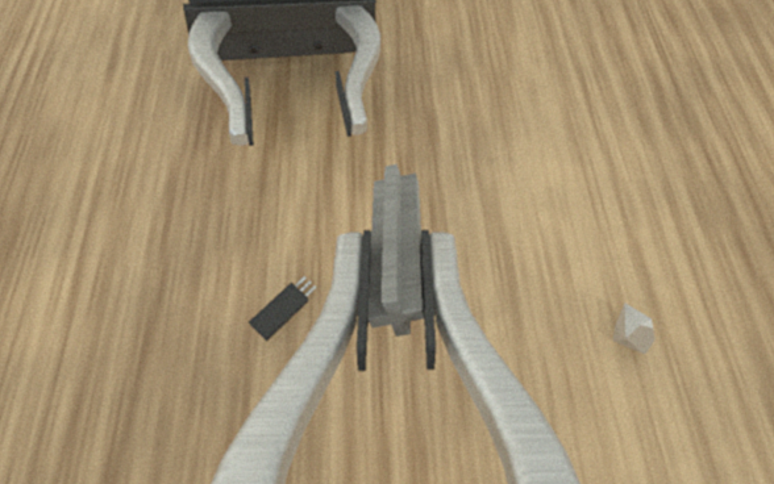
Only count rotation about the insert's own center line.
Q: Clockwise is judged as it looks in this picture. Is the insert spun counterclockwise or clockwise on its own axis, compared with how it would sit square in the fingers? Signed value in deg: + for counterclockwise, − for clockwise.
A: 14
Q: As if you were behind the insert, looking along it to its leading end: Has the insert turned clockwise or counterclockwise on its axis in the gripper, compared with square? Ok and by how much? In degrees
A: counterclockwise, 14°
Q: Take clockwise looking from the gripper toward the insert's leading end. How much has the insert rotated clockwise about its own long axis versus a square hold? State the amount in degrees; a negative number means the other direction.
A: -14
